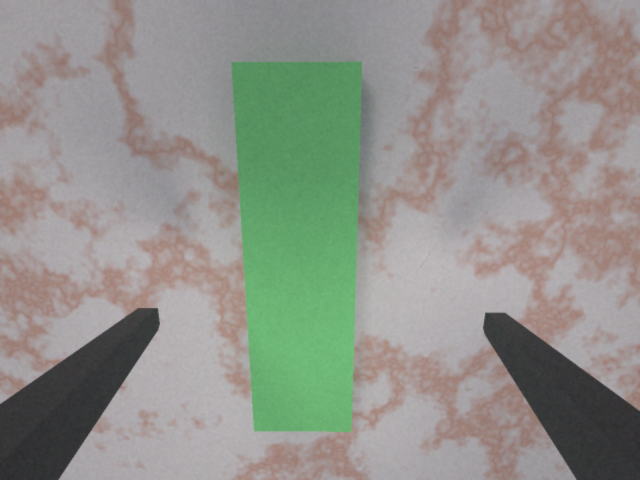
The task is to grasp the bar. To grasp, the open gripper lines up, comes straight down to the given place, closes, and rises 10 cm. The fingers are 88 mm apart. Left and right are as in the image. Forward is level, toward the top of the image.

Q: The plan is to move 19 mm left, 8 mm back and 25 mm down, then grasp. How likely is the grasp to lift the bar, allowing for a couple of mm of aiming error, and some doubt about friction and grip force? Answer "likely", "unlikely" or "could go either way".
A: unlikely

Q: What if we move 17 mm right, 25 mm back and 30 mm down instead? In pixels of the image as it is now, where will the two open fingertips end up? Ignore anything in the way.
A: [247, 338] and [492, 341]

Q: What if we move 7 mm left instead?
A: [133, 316] and [457, 320]

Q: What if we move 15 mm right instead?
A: [215, 316] and [541, 320]

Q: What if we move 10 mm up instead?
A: [144, 334] and [498, 339]

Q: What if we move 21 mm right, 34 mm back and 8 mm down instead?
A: [248, 401] and [527, 405]

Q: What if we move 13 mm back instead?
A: [165, 356] and [479, 360]
